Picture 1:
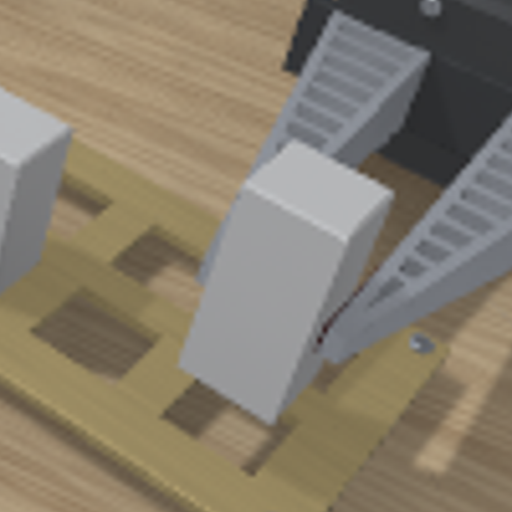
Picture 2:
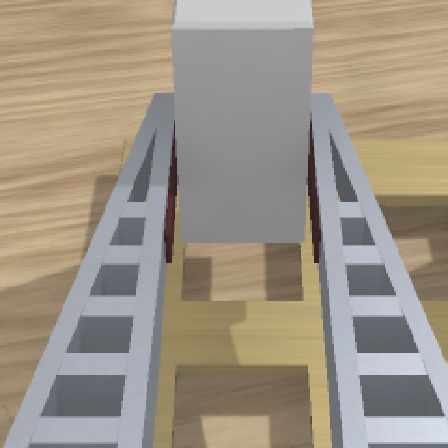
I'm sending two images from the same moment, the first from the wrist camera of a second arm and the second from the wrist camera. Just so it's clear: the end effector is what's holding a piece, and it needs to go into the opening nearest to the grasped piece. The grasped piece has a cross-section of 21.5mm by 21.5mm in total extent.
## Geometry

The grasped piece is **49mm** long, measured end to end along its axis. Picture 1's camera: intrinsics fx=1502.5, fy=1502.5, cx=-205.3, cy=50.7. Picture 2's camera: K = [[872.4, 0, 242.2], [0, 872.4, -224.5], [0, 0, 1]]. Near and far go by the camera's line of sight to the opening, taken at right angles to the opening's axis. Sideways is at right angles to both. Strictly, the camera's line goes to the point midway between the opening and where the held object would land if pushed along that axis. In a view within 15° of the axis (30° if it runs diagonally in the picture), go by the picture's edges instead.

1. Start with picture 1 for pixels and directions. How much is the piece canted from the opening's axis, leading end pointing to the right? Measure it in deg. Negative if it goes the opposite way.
-0.5
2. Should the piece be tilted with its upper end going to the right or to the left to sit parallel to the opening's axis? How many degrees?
left, 0.5°
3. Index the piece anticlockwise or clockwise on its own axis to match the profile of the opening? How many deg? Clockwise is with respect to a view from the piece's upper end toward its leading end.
0.0°
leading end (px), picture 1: (247, 371)
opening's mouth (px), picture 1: (230, 418)
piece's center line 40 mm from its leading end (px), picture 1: (305, 223)
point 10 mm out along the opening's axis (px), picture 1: (242, 384)
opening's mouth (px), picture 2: (242, 244)
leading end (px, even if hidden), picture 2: (243, 192)
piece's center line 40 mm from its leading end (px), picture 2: (242, 23)
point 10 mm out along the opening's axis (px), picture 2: (242, 208)
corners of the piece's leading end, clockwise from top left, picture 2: (191, 148), (294, 147), (300, 241), (185, 241)
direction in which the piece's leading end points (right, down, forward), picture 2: [0.00, 0.90, 0.43]
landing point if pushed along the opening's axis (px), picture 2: (242, 243)
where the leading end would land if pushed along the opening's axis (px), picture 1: (229, 418)
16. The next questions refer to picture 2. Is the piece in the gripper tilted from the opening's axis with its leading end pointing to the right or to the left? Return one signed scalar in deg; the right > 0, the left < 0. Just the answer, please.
0.4
